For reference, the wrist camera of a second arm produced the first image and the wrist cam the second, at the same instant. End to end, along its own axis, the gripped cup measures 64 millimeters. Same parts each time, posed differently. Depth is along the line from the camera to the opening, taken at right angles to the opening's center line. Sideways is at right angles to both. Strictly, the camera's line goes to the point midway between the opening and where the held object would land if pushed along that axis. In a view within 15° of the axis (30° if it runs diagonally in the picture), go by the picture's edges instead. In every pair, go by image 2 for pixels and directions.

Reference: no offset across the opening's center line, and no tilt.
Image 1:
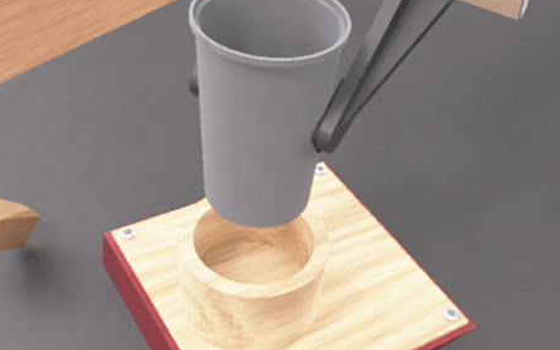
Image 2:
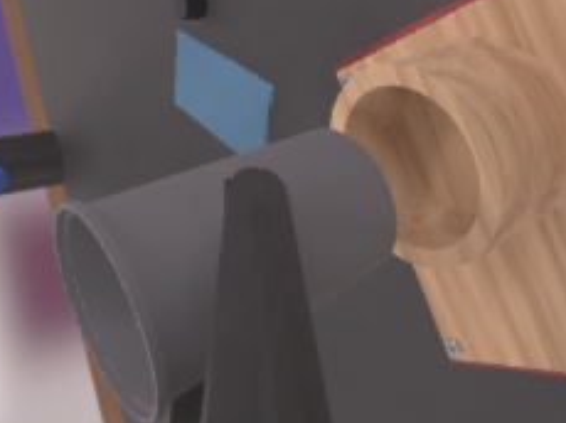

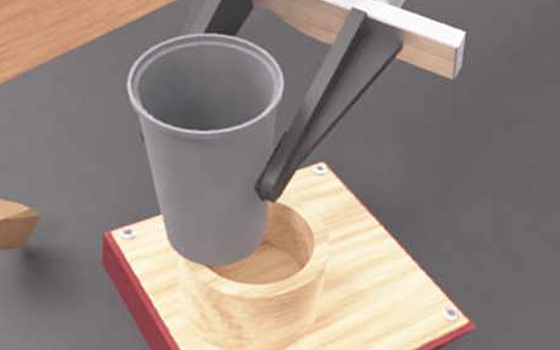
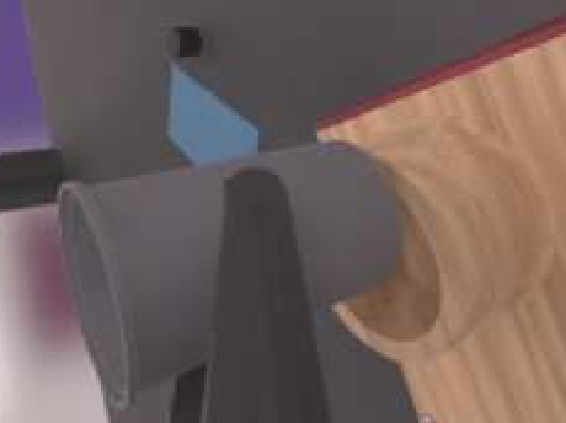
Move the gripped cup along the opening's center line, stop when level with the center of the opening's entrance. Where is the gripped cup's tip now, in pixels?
(367, 205)

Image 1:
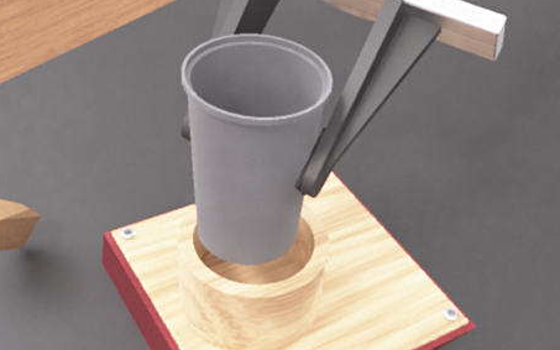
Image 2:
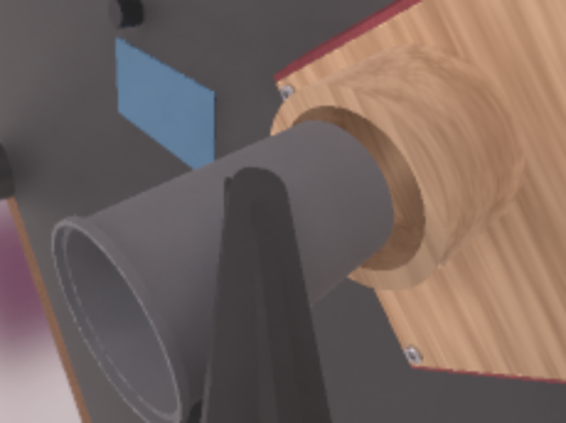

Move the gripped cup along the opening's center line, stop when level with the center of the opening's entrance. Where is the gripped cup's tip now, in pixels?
(346, 180)

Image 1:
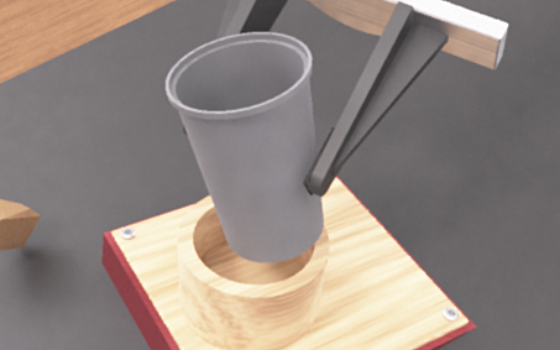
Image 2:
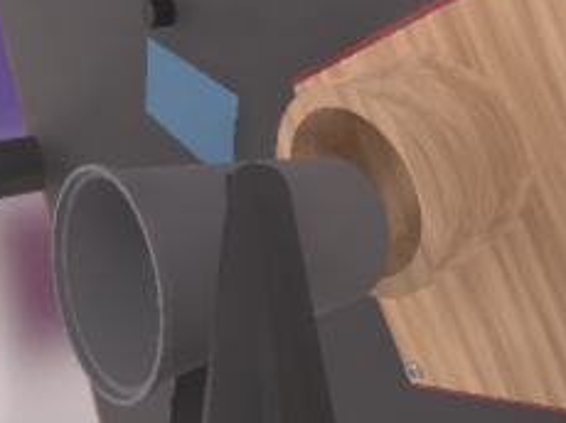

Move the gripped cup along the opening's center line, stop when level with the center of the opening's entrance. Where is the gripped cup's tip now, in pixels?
(349, 218)
